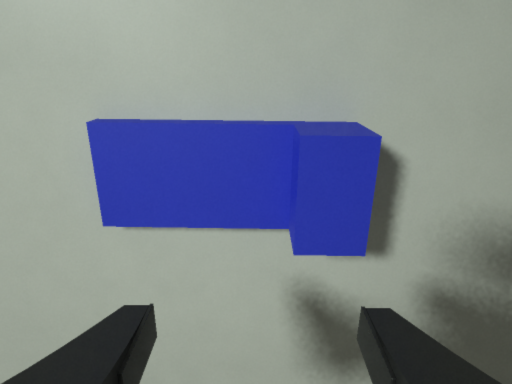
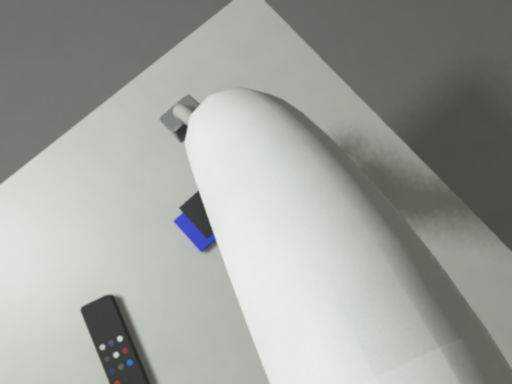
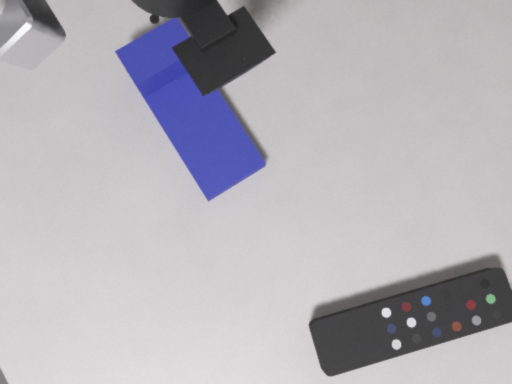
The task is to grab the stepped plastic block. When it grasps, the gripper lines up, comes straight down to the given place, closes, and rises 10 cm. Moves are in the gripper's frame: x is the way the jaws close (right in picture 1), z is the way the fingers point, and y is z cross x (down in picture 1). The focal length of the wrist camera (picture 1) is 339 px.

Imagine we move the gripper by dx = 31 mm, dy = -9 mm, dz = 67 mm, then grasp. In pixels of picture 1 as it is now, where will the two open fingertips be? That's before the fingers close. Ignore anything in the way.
[258, 208] and [387, 209]

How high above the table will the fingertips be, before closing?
25 mm

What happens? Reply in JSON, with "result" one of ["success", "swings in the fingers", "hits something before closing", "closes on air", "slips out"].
{"result": "success"}
